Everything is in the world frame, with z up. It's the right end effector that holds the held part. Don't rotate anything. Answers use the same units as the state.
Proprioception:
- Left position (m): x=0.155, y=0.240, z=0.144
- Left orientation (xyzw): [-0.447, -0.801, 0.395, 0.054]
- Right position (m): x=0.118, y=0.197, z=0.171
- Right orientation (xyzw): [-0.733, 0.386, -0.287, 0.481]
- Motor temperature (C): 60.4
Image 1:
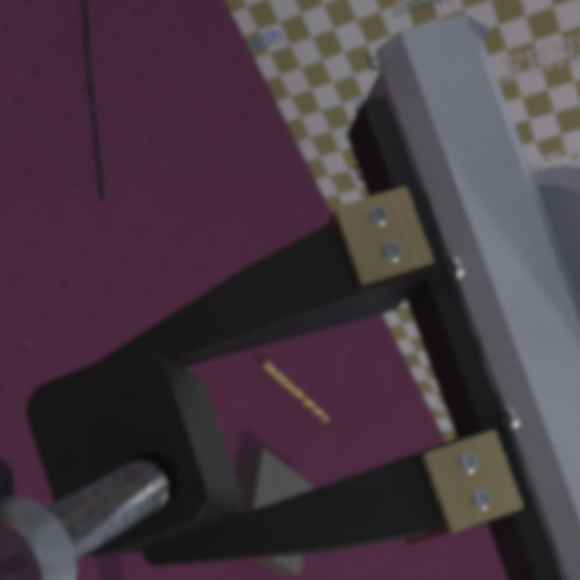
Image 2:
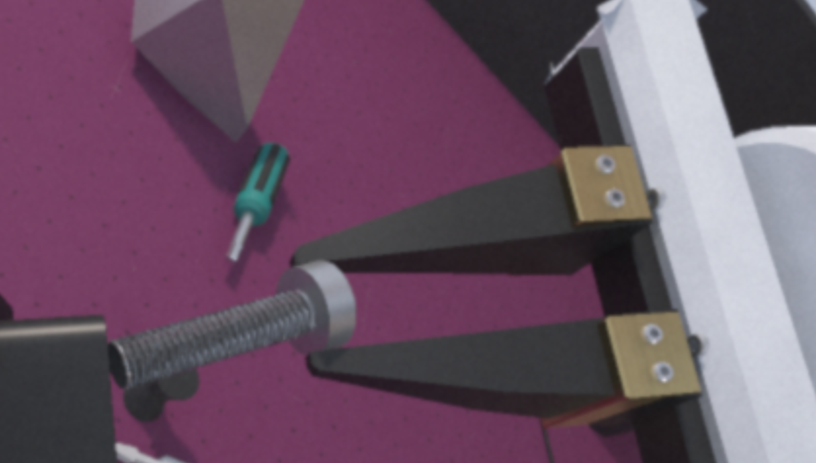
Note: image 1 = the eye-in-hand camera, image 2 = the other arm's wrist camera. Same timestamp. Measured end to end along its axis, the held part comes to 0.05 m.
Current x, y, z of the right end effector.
x=0.118, y=0.197, z=0.171
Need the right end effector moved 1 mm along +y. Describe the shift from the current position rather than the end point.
x=0.000, y=0.001, z=0.000
